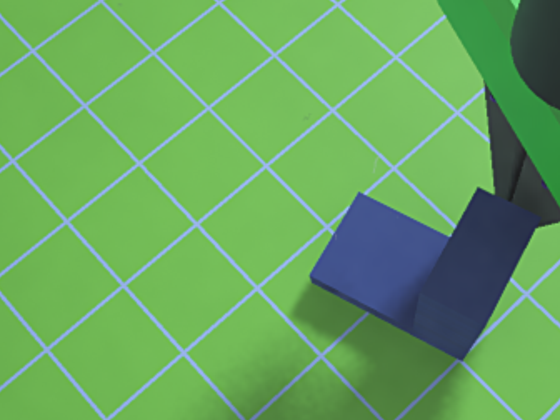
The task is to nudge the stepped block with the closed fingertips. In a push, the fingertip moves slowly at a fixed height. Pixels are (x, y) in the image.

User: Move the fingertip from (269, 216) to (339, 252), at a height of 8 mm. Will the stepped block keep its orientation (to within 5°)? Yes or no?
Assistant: Yes
